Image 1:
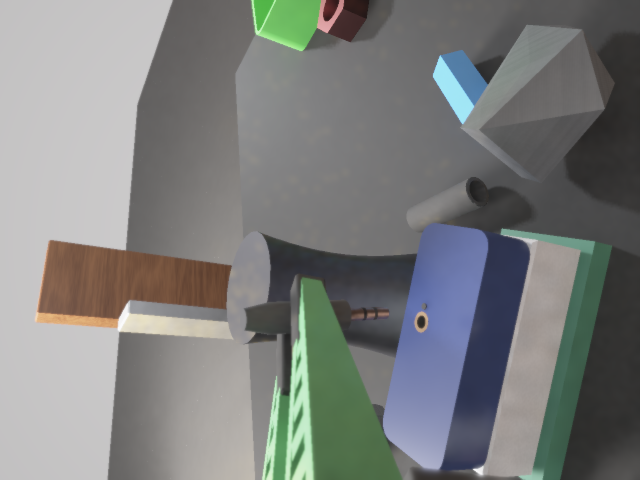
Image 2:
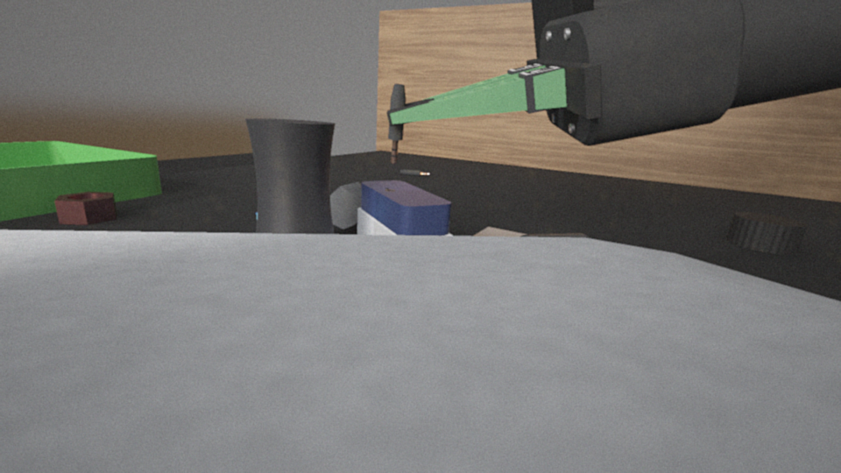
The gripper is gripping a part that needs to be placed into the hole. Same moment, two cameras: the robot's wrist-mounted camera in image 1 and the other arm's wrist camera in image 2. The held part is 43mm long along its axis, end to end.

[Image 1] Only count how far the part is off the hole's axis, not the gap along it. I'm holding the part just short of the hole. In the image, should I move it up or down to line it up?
down

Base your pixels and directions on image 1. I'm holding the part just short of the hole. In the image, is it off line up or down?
up

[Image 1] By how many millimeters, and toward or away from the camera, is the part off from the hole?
2.8 mm toward the camera.

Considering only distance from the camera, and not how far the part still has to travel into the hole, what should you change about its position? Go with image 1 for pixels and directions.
Move it farther from the camera

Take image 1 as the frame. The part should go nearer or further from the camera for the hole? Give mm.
Further, 2.8 mm.

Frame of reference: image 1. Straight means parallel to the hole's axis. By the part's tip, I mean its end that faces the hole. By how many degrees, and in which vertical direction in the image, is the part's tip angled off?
7° up

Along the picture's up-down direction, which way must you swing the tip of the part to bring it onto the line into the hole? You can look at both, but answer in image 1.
Downward

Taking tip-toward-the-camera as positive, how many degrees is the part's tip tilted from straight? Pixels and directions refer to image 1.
3 degrees

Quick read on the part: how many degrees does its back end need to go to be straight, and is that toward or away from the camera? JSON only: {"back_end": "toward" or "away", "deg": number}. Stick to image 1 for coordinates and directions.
{"back_end": "toward", "deg": 3}
